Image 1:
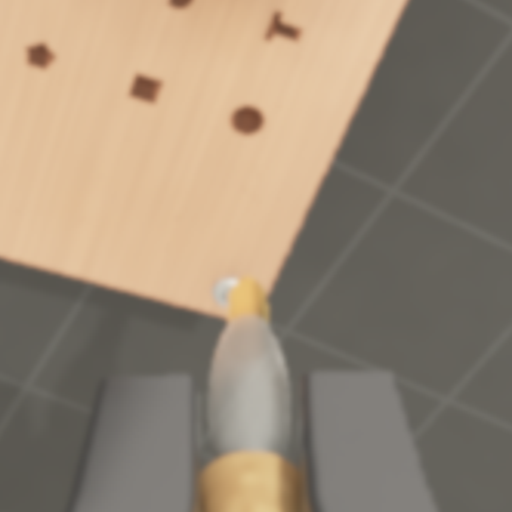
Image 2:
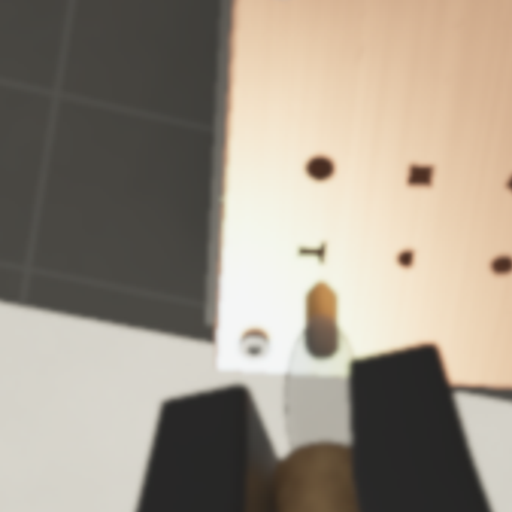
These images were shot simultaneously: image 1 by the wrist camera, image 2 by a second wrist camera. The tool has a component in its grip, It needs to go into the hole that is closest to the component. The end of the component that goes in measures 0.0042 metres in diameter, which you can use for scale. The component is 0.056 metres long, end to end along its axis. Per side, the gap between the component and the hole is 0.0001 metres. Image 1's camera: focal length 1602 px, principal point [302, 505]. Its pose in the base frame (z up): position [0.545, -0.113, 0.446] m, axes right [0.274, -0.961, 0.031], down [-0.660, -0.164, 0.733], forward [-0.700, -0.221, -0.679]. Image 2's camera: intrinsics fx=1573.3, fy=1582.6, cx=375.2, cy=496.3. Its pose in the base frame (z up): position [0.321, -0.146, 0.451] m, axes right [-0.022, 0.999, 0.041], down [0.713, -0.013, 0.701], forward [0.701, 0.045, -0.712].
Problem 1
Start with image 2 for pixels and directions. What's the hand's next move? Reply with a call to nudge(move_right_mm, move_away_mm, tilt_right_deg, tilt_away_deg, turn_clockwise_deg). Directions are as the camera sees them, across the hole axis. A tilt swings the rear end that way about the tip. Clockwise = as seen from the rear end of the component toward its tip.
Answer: nudge(0.3, 2.6, 0, 0, 0)
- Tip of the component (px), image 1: [247, 282]
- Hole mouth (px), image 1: [247, 120]
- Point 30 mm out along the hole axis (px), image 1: [249, 272]
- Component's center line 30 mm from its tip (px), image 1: [250, 472]
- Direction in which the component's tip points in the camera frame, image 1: [-0.03, -0.73, 0.68]
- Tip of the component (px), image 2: [320, 286]
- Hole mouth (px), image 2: [320, 168]
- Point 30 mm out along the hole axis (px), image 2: [324, 310]
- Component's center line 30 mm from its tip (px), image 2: [324, 463]
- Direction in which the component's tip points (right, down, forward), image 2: [-0.04, -0.70, 0.71]
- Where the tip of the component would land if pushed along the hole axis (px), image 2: [317, 151]
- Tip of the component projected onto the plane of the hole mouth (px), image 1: [245, 137]
